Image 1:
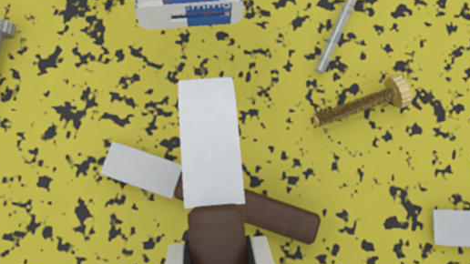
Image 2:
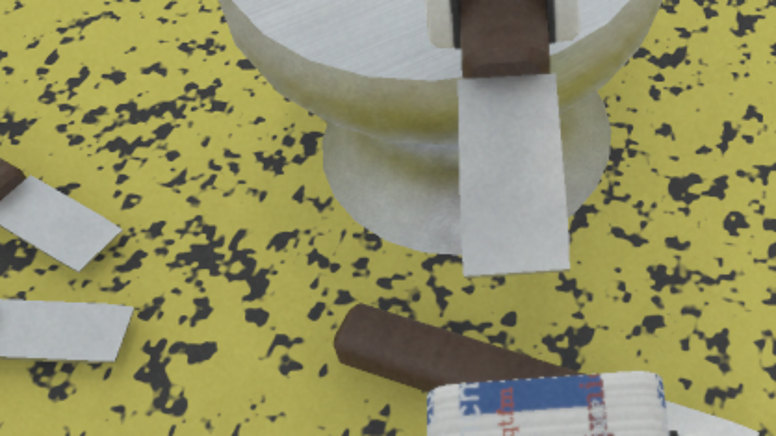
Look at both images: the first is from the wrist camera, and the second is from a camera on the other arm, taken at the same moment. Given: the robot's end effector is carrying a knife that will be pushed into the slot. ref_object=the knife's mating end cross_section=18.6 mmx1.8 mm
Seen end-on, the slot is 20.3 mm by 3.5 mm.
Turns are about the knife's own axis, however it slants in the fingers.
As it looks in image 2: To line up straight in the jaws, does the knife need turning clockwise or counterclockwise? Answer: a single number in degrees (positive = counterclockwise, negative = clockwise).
0.0
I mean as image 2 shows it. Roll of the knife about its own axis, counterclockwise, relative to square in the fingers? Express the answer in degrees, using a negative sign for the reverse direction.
0.0
